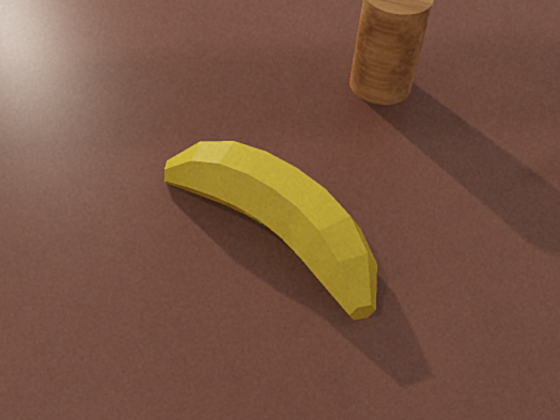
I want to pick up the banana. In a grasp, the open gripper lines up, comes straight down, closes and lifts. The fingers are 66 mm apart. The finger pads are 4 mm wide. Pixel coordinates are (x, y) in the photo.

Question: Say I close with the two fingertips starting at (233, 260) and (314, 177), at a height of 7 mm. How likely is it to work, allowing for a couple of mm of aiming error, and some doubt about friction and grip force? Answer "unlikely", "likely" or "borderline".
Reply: likely
